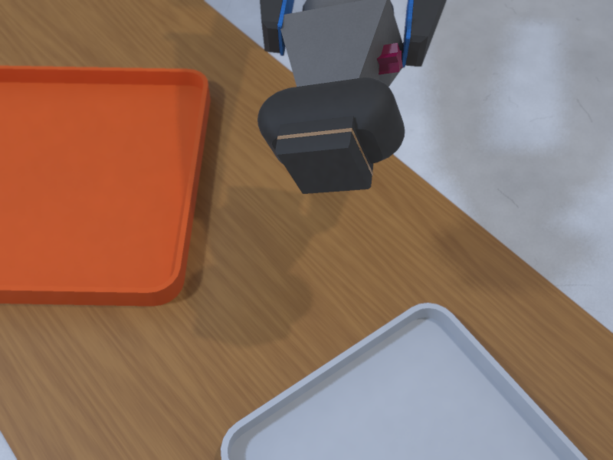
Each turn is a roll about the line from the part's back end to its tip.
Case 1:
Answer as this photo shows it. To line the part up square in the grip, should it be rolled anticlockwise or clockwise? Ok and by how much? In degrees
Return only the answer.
Clockwise, 19°
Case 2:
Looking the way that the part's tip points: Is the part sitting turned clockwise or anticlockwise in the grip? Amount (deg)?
Clockwise, 19°
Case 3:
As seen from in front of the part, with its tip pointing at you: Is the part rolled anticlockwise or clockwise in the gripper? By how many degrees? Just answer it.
Anticlockwise, 19°
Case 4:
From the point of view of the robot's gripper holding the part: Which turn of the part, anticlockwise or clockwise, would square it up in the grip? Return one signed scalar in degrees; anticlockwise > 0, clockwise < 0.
19
